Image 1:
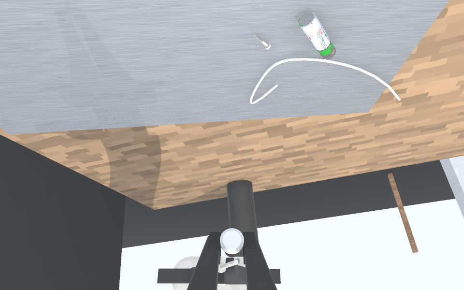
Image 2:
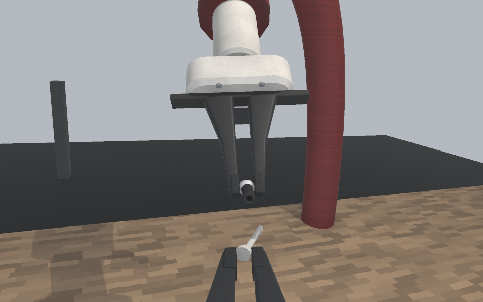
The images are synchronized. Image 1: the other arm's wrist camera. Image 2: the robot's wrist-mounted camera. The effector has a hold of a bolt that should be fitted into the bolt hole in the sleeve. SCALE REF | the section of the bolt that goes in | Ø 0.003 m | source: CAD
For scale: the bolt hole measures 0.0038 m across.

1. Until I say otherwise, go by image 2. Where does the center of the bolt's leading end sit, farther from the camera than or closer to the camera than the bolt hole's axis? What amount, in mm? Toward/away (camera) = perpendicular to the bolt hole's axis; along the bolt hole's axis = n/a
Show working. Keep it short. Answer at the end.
Tip at (260, 228), bolt hole at (249, 199)
Gap along the axis ≈ 41.6 mm
Pushed straight in, it lands at (253, 198)
Its miss has a component of 0.2 px closer to the camera
Scale that way ≈ 1.46 px/mm
Offset = 0.2 / 1.46 = 0.1 mm
Answer: 0.1 mm closer

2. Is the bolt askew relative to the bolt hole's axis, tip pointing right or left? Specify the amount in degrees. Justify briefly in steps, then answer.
Tip at (260, 228)
20 mm back along its center line: (248, 247)
If it were straight, that would be at (265, 248)
The difference has a component of 16.8 px left
At about 2.15 px/mm, that's 16.8 / 2.15 = 7.8 mm
Its back end leans asin(7.8 / 20) = 23° that way, so its tip points right
Answer: 23° right

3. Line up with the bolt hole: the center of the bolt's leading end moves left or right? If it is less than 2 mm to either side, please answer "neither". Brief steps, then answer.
Tip at (260, 228), bolt hole at (249, 199)
Gap along the axis ≈ 41.6 mm
Pushed straight in, it lands at (253, 198)
Its miss has a component of 4.3 px right
Scale that way ≈ 1.56 px/mm
Offset = 4.3 / 1.56 = 2.8 mm
Answer: left
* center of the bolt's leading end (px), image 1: (236, 262)
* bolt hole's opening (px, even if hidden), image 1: (232, 249)
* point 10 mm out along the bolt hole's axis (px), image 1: (232, 252)
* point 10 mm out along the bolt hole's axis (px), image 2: (250, 205)
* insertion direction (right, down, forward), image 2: [-0.06, -0.24, 0.97]
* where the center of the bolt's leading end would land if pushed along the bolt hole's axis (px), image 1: (237, 250)

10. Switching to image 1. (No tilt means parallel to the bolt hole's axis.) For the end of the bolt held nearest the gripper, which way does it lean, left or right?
left

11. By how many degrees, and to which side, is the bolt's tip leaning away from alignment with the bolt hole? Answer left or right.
23 degrees, right
